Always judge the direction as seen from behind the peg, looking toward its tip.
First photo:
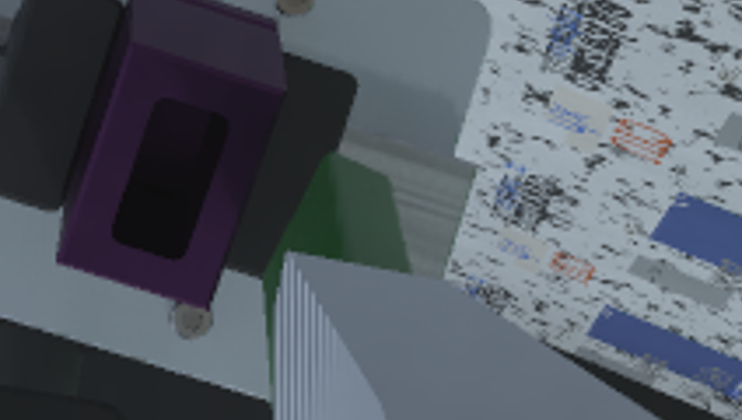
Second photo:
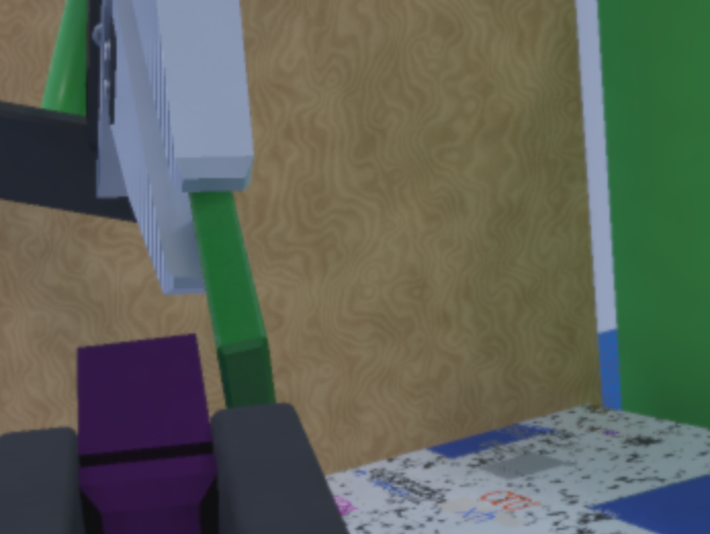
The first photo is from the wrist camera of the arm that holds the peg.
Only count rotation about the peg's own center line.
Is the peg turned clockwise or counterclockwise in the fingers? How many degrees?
Clockwise, 14°
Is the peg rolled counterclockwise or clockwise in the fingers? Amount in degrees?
Clockwise, 14°
